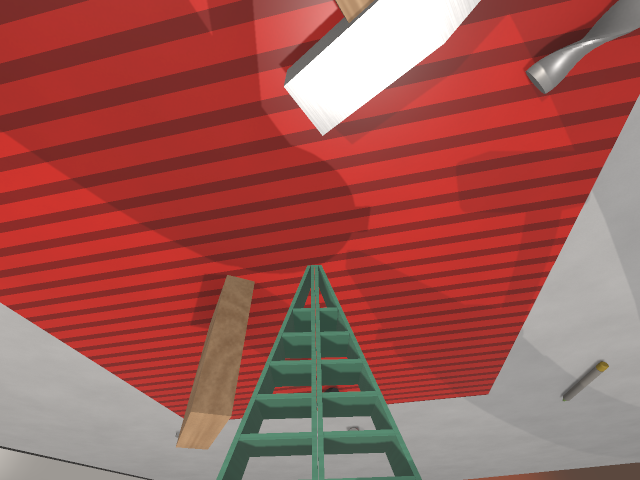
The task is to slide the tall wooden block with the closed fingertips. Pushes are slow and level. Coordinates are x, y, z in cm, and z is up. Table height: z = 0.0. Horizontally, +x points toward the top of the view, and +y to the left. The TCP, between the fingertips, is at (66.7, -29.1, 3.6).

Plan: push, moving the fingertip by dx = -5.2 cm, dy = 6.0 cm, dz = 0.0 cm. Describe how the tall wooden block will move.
It slides, and turns counterclockwise by about 25° (seen from above).
